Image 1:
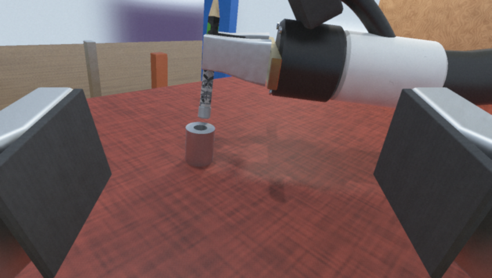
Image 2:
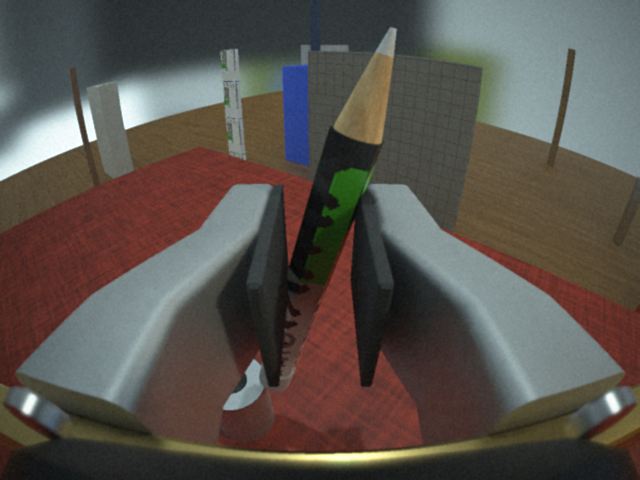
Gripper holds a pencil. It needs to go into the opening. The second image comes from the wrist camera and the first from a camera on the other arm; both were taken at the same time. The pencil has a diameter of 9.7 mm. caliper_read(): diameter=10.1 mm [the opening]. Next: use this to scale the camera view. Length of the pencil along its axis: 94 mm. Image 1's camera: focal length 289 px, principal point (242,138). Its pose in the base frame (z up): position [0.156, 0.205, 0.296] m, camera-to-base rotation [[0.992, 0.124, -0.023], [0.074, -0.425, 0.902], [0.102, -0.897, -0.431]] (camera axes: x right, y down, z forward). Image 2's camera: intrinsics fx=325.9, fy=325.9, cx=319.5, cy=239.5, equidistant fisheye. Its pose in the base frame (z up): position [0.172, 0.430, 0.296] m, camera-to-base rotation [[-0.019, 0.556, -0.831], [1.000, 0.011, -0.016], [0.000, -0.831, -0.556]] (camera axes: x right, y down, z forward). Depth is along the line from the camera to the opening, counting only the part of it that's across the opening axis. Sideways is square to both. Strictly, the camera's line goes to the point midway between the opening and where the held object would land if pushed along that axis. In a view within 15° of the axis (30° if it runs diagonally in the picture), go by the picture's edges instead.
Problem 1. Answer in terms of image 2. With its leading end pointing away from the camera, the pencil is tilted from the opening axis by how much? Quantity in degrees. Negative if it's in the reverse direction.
6
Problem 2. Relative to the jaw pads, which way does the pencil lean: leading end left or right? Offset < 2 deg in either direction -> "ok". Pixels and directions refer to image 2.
left
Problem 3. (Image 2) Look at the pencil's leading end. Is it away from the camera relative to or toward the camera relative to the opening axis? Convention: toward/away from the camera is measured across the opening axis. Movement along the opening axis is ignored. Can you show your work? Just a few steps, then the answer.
Image 2: leading end at (274,379), opening at (231,380)
Image 1: leading end at (203,118), opening at (200,127)
Let g be the gap along the axis, d the offset away from image 2's camera, and s the offset to the right in image 2
s ≈ 12.9 mm
In image 2 it looks -4.1 mm out along the axis: 0.56 g + 0.82 d - 0.09 s = -4.1
In image 1 it looks 7.6 mm out along the axis: 0.91 g - 0.08 d + 0.4 s = 7.6
Solving: g = 2.2 mm, d = -5.1 mm
=> toward
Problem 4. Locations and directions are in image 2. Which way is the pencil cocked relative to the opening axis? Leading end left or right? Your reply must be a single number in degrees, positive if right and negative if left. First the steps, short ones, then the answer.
Leading end at (274,379)
50 mm back along its center line: (316,253)
If it were straight, that would be at (250,244)
The difference has a component of 60.0 px right
At about 4.88 px/mm, that's 60.0 / 4.88 = 12.3 mm
Its back end leans asin(12.3 / 50) = 14° that way, so its leading end points left
=> -14
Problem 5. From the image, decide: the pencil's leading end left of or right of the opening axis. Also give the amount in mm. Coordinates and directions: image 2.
right, 12.9 mm
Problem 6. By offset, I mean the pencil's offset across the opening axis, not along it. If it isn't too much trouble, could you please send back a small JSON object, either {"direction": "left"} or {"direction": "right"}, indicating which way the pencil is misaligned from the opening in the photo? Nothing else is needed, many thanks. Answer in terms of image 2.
{"direction": "right"}
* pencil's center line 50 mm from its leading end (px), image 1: (210,52)
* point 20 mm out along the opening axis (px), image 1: (201,102)
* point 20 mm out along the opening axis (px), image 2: (217,341)
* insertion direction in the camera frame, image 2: [0.00, 0.83, 0.56]
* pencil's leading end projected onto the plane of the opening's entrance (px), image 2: (274,383)
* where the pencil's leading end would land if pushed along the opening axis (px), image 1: (203,120)
